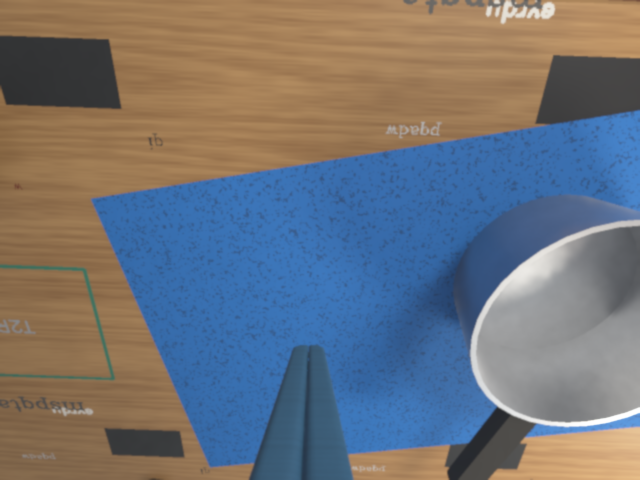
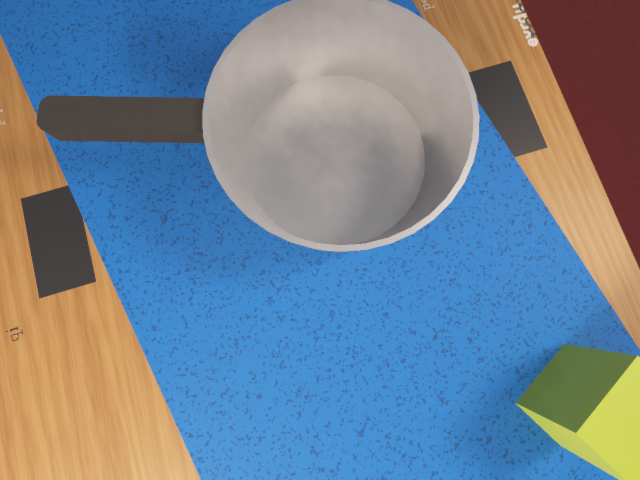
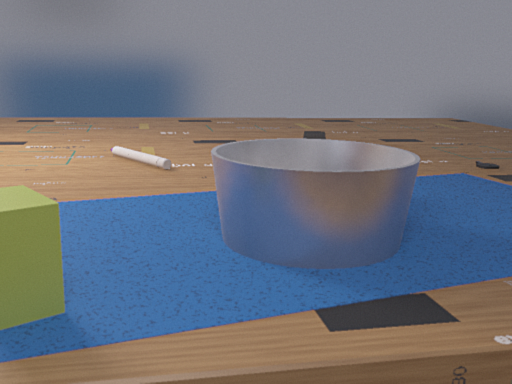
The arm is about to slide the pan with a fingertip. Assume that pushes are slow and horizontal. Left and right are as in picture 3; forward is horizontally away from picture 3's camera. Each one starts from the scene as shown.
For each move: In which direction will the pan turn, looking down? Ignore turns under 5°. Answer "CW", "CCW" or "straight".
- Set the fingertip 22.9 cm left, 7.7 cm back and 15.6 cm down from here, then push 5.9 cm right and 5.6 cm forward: CCW
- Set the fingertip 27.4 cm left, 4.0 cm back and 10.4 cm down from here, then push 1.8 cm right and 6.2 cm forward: CW
